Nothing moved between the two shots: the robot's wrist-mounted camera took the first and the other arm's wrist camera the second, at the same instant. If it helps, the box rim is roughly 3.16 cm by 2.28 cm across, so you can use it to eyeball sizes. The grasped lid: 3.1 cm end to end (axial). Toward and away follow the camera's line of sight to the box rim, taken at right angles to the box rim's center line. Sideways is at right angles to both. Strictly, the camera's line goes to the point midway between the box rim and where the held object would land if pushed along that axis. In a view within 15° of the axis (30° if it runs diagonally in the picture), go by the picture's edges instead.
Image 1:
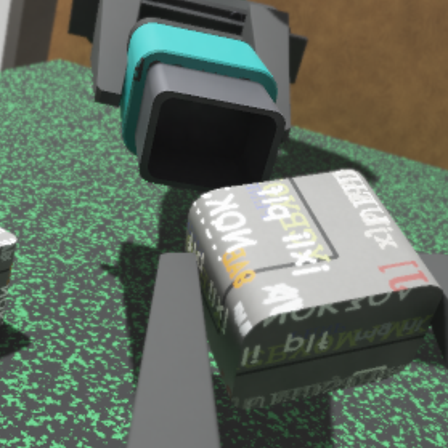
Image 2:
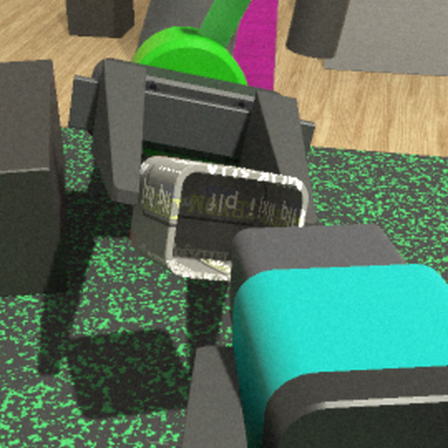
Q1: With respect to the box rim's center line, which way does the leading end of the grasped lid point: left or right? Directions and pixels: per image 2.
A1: Right

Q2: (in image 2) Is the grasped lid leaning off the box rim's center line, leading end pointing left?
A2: No
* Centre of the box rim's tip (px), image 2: (304, 276)
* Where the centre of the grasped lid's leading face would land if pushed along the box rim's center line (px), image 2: (262, 292)
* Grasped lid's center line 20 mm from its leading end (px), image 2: (208, 217)
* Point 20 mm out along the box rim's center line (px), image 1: (223, 181)
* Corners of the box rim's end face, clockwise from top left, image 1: (155, 88), (289, 113), (262, 202), (136, 180)
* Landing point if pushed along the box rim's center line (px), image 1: (243, 167)
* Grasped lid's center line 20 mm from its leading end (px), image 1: (310, 304)

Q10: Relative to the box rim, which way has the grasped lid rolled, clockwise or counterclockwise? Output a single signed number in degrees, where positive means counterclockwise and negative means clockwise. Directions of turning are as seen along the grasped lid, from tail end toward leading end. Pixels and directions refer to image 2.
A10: 12.3
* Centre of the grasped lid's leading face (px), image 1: (271, 231)
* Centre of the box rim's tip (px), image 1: (211, 147)
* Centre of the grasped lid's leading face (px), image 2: (238, 227)

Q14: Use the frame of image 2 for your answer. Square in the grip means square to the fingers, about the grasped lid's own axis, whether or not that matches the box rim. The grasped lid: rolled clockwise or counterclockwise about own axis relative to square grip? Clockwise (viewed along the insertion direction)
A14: Clockwise
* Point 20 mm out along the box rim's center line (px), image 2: (285, 236)
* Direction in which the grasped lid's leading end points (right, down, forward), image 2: [0.34, 0.30, -0.89]

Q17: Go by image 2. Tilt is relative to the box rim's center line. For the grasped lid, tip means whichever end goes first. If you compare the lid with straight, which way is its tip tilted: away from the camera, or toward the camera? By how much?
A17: Toward the camera, 7.4 degrees

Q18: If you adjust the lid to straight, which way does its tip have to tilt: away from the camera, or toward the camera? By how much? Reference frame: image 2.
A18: Away from the camera, 7.4 degrees

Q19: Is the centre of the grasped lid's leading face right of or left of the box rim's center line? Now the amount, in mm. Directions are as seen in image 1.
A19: 5.2 mm right
